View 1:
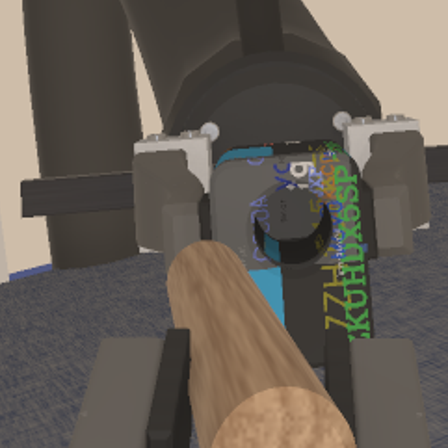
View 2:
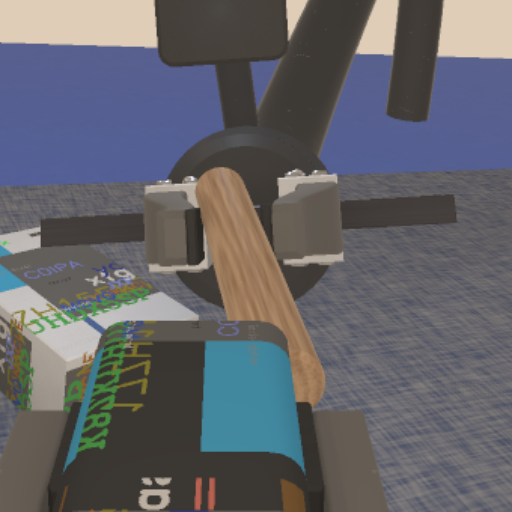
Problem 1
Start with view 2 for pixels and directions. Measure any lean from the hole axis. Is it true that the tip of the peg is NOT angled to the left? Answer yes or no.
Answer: yes

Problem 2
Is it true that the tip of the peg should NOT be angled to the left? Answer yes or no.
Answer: no

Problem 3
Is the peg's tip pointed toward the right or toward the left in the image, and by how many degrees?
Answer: Toward the right, 8°

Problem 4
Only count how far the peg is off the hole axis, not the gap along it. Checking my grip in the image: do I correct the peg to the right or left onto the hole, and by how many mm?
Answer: Left, 13.8 mm

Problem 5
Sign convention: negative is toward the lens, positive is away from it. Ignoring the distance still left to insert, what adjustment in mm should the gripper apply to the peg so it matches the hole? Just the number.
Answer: -5.3
